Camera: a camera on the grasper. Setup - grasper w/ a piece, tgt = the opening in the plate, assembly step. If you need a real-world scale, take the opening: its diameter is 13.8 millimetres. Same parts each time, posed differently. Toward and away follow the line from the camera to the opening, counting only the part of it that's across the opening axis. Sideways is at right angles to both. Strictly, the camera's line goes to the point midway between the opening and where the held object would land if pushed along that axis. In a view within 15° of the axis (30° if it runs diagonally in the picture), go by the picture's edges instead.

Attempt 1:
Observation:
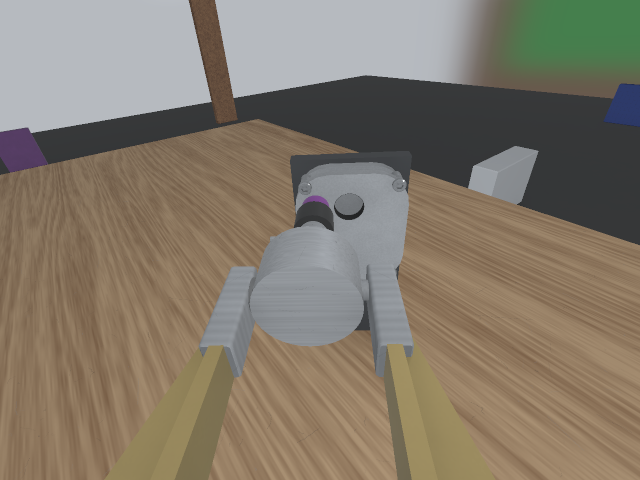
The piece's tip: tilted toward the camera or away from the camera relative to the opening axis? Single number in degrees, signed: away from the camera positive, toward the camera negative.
0

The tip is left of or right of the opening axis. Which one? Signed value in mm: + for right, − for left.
-15
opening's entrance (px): (349, 207)
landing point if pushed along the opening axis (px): (316, 197)
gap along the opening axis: 9 mm

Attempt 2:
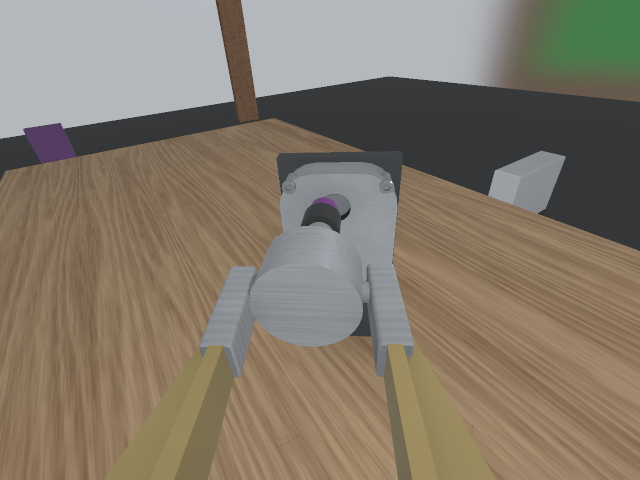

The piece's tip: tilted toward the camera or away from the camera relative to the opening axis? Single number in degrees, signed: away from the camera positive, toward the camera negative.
+1

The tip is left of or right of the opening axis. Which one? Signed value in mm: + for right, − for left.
-5
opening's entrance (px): (335, 208)
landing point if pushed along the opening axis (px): (325, 204)
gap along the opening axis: 4 mm

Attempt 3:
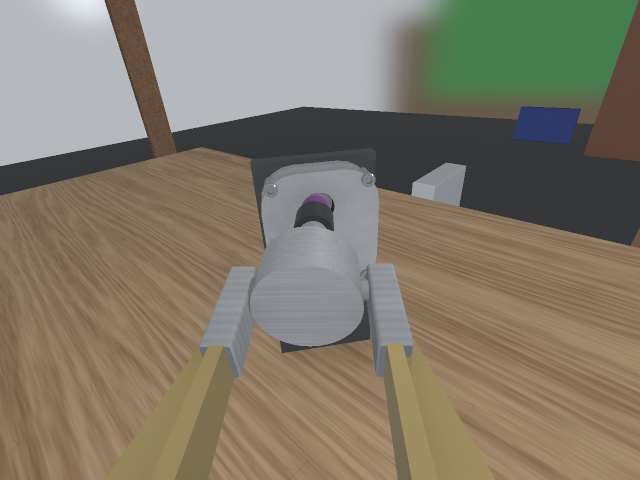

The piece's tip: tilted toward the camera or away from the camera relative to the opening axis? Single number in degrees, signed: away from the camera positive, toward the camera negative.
-2

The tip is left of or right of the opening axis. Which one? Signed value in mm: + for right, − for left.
-1
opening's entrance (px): (318, 207)
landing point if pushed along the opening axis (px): (315, 206)
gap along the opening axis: 1 mm

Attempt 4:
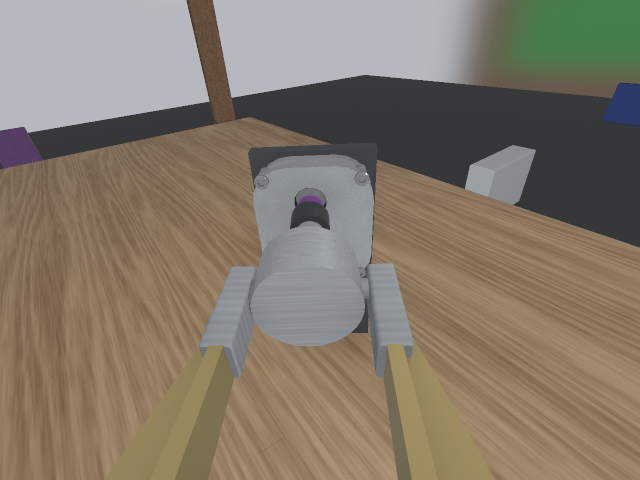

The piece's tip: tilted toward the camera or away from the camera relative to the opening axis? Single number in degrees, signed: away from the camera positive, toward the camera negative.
0

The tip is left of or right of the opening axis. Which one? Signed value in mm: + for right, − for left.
0
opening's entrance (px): (310, 202)
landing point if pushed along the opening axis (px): (310, 205)
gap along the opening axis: 1 mm

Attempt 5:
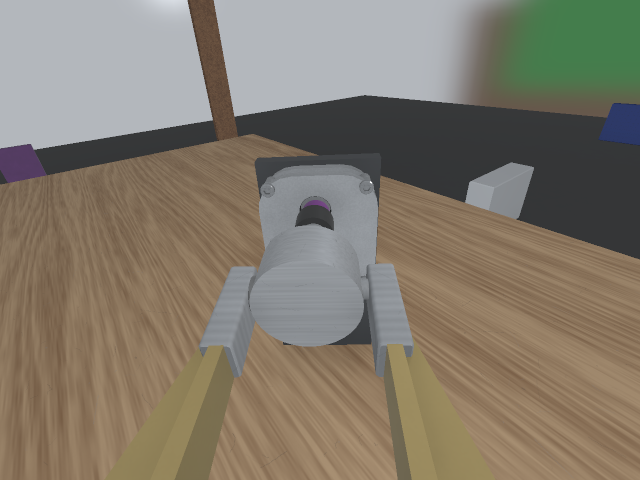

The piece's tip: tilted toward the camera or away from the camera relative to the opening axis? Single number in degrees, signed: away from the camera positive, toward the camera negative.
0

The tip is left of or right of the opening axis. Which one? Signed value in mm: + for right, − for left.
0
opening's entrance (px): (315, 210)
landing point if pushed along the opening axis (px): (316, 211)
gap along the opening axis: 1 mm

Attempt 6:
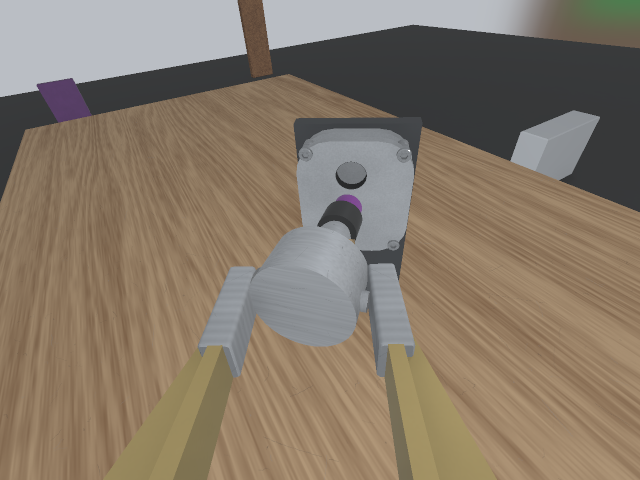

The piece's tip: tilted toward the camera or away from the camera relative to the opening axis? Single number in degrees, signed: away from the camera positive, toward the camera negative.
+4
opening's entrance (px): (351, 176)
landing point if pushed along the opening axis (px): (350, 187)
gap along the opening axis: 15 mm

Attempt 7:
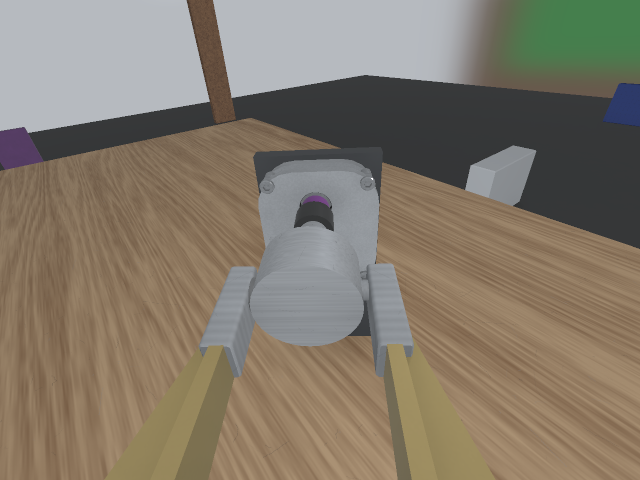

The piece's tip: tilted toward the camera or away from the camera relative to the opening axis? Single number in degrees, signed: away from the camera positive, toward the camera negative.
0

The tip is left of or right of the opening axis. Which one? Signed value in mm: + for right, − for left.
0
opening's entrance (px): (315, 207)
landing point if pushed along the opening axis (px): (315, 207)
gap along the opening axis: 0 mm

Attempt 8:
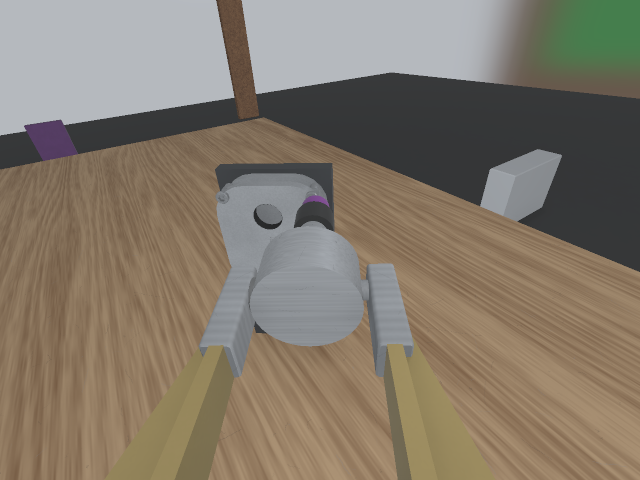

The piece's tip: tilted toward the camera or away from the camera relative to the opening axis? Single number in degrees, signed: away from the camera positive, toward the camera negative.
+2

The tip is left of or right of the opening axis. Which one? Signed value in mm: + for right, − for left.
+19
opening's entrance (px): (267, 217)
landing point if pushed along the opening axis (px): (317, 200)
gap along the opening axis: 6 mm
